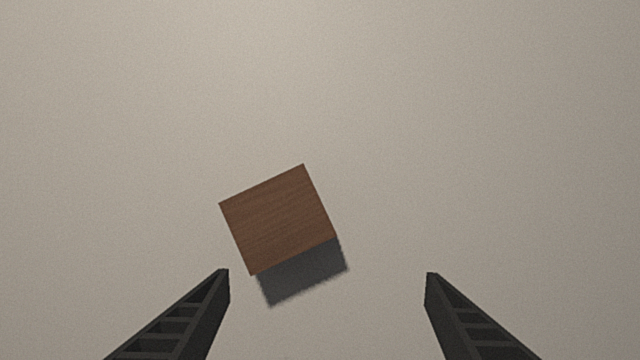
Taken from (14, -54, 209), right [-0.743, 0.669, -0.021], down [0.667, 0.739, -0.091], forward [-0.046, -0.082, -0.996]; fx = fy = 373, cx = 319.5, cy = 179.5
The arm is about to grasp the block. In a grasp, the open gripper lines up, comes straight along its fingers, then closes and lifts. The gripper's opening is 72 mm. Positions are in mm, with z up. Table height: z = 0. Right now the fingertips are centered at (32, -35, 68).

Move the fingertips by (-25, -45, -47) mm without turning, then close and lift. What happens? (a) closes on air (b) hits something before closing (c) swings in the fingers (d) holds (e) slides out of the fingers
e

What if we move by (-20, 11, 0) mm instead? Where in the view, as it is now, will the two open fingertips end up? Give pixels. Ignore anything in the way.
(288, 271) and (484, 274)

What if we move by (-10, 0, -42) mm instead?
(267, 255) and (417, 257)

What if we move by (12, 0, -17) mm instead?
(219, 296) and (393, 299)

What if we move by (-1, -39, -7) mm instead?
(172, 205) and (353, 208)

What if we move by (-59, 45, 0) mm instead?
(431, 269) and (630, 273)

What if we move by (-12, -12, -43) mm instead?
(254, 232) and (401, 235)

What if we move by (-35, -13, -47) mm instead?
(290, 200) and (434, 202)
